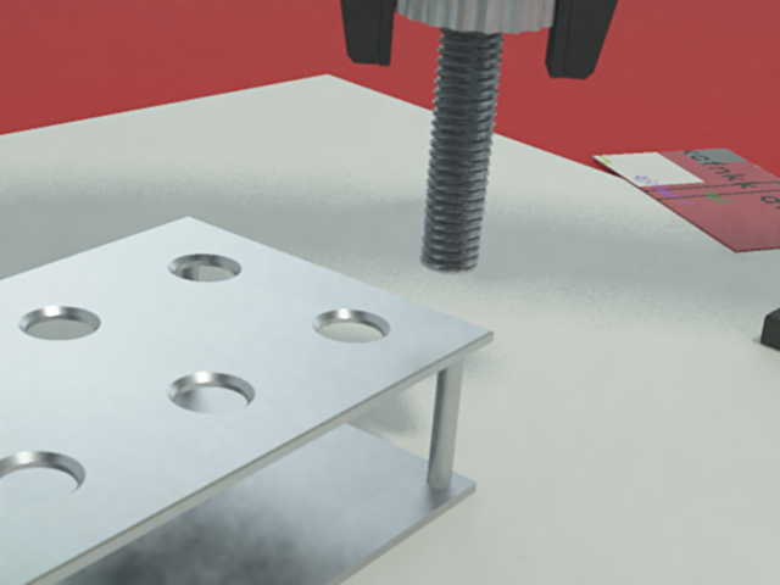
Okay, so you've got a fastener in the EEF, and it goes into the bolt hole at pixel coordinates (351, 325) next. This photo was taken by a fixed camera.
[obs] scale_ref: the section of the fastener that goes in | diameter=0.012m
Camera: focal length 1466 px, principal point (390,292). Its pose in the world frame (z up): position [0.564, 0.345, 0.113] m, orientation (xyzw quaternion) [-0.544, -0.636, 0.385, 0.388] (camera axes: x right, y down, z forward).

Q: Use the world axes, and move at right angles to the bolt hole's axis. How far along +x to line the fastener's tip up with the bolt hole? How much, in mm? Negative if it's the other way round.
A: 7.1
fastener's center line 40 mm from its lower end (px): (469,58)
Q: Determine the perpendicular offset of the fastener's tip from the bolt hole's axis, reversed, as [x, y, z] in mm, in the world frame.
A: [7.1, -17.1, 0.0]
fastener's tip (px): (449,263)
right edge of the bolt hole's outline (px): (384,328)
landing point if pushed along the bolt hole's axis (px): (443,320)
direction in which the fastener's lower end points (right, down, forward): [-0.08, 0.91, 0.40]
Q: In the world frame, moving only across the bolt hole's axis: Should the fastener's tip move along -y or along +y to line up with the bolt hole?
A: -y
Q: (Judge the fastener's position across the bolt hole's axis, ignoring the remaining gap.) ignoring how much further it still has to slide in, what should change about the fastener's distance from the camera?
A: make it closer
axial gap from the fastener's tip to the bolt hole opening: 12.1 mm
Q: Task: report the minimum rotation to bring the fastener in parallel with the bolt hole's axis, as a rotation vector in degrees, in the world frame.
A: [0, 0, 0]
